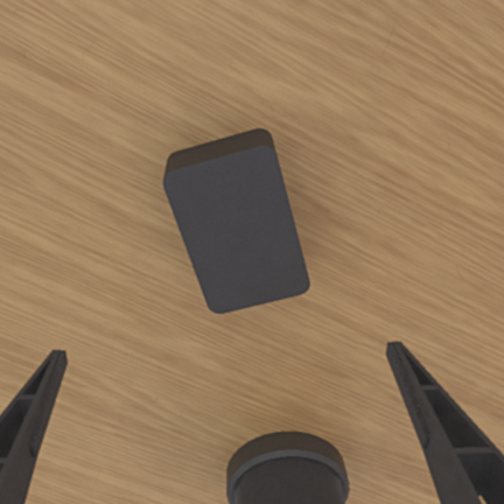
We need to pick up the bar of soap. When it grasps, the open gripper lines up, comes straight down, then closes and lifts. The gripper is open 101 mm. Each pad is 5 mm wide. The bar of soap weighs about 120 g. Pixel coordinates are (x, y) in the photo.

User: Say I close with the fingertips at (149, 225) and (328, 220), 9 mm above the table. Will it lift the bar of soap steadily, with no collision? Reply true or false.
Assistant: true
